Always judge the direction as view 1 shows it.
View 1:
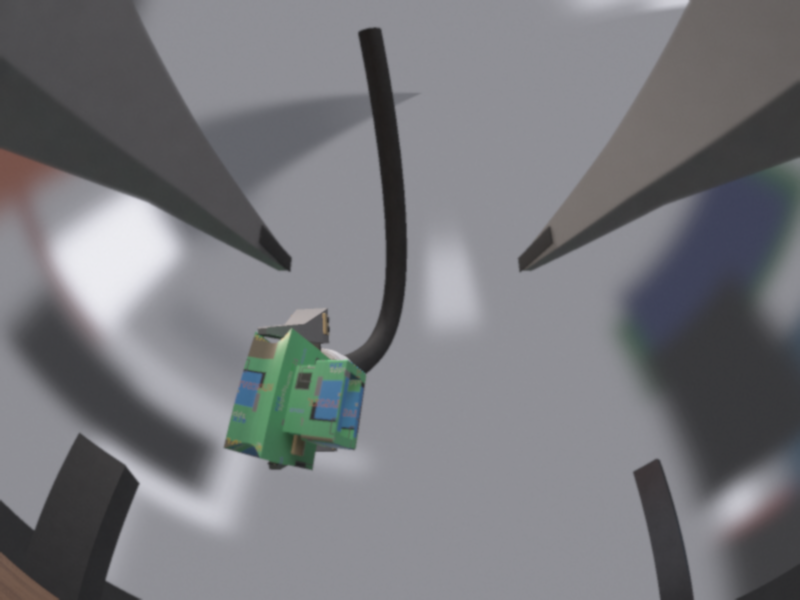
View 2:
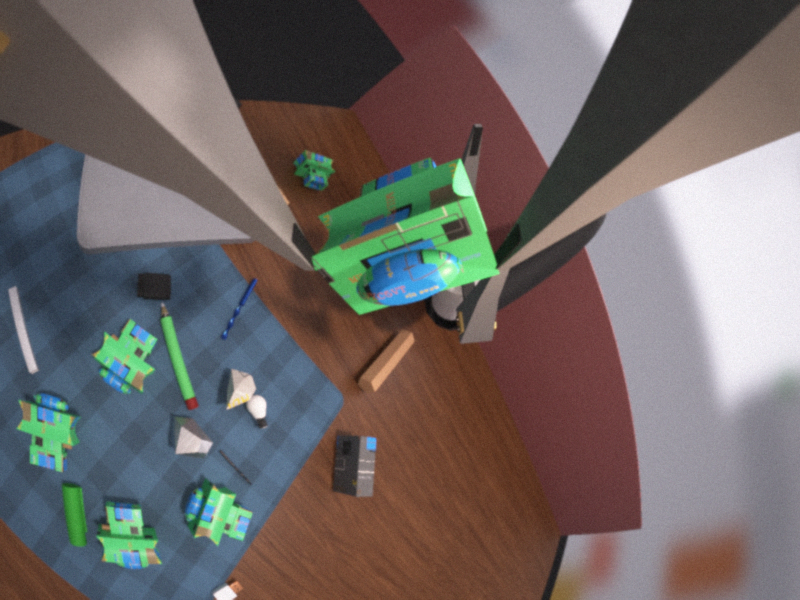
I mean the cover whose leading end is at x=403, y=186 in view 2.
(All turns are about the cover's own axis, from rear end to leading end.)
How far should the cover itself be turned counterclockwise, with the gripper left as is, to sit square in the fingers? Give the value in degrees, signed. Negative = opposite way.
25
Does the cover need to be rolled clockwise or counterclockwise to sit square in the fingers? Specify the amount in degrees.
counterclockwise, 25°
